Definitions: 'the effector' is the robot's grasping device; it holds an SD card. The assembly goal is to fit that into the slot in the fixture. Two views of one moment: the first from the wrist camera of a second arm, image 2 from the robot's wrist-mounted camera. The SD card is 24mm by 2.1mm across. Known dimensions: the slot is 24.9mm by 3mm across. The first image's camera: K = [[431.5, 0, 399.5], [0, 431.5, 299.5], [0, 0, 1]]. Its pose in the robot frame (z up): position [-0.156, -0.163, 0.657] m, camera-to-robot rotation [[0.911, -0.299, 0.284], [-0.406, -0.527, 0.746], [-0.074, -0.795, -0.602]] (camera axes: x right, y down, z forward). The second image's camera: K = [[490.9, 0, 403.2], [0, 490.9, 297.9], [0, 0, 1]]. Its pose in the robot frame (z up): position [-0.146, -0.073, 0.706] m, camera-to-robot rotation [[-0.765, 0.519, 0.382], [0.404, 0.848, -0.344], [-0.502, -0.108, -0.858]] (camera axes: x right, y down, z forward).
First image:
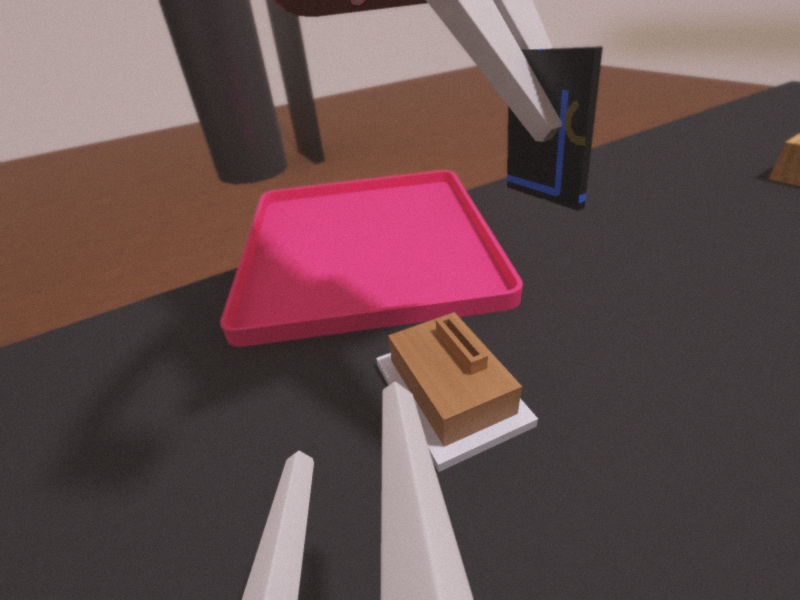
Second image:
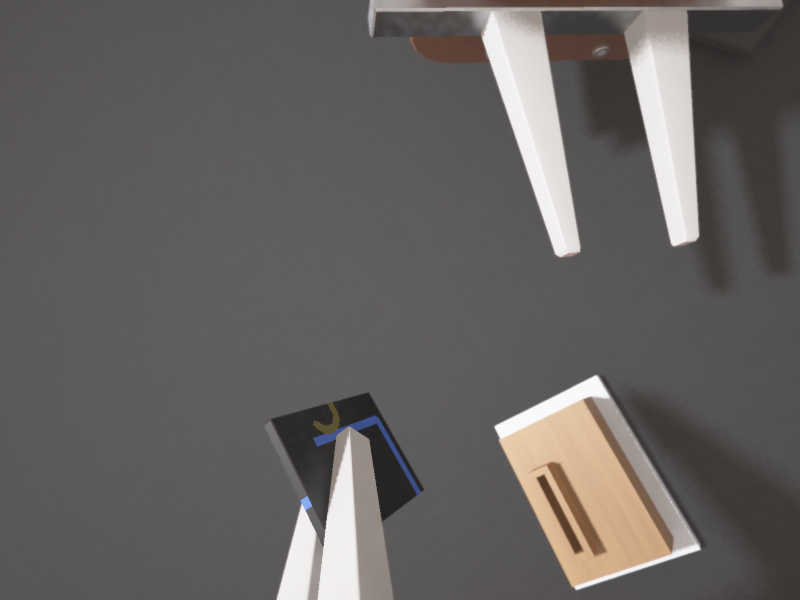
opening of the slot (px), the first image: (460, 336)
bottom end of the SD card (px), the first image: (542, 197)
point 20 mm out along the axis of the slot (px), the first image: (460, 297)
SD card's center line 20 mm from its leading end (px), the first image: (547, 110)
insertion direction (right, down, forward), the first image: [0.07, 0.80, 0.60]
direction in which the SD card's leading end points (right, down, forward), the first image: [0.12, 0.84, 0.53]
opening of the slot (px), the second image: (559, 513)
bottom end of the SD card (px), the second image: (392, 441)
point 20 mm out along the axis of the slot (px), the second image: (543, 532)
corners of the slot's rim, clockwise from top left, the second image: (536, 477), (544, 474), (583, 551), (575, 554)
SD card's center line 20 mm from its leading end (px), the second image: (340, 466)
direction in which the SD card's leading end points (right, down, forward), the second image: [0.46, 0.03, 0.89]
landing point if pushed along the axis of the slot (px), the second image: (503, 411)
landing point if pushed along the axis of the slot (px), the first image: (515, 396)

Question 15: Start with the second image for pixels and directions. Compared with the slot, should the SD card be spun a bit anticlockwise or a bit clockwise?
clockwise

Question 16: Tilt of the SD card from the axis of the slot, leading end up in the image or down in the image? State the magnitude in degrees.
5° up

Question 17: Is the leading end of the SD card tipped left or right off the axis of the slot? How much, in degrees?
3° left

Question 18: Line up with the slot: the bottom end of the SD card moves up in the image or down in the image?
down

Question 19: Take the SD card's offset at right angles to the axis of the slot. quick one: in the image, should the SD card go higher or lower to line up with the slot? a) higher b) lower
b

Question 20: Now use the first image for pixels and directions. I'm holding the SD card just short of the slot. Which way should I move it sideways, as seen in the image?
Left.

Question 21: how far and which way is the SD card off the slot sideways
22.0 mm right
